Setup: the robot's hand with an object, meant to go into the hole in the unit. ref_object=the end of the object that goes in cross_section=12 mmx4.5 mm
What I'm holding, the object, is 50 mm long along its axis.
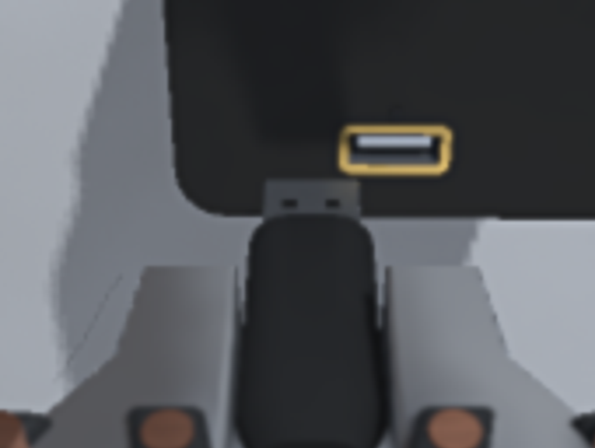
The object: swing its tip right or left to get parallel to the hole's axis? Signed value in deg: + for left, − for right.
0.0
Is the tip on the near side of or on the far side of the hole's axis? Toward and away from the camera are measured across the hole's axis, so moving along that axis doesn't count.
Far side
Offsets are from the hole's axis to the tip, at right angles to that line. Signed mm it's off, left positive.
11.2 mm
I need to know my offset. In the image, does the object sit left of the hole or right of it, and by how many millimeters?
Left of it, 11.2 mm
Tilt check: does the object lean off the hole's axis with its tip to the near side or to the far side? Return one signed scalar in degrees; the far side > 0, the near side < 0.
0.0
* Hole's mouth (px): [394, 149]
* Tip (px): [311, 195]
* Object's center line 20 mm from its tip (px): [311, 285]
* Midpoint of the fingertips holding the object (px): [311, 333]
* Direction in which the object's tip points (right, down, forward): [0.00, -0.61, 0.79]
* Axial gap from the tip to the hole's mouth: 6.2 mm
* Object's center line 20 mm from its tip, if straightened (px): [311, 285]
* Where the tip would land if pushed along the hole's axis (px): [311, 170]
